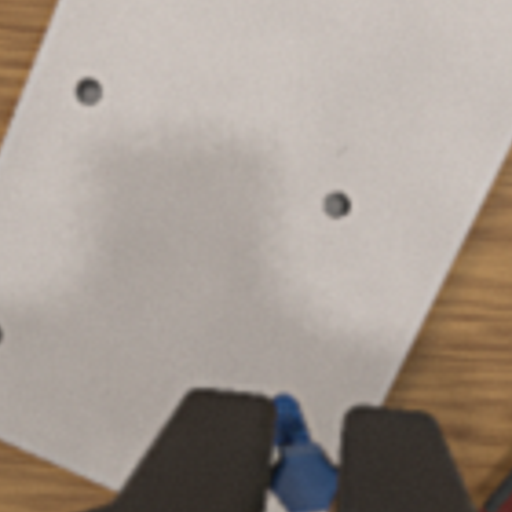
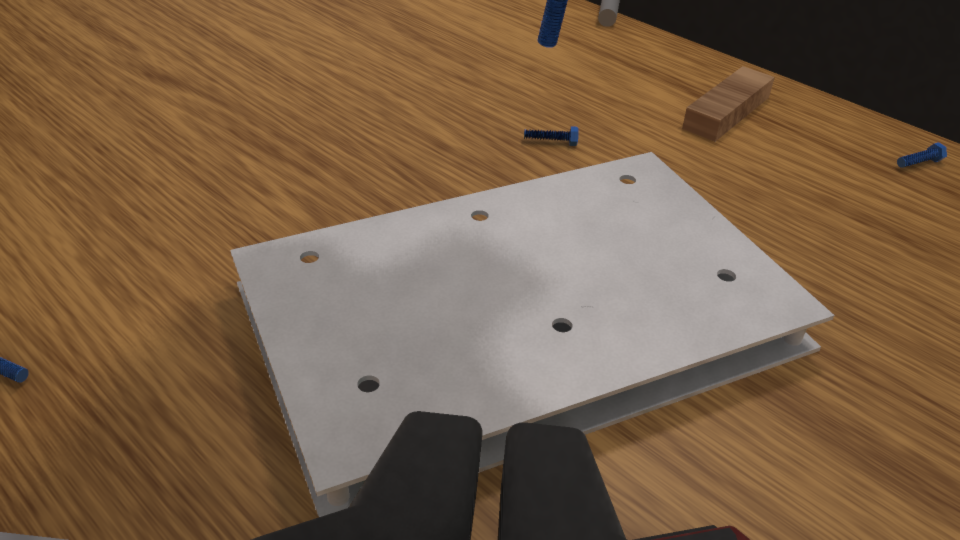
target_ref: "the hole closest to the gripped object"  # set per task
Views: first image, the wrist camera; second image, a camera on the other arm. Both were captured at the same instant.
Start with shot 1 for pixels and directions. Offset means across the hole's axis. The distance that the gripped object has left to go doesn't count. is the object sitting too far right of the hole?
no
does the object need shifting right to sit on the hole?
yes
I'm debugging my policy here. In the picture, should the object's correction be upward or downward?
Upward
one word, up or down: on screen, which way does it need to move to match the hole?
up
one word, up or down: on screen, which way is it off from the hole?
down
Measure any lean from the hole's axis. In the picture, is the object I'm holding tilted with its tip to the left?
Yes
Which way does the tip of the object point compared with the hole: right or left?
Left
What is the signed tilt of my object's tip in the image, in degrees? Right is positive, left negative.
-10°
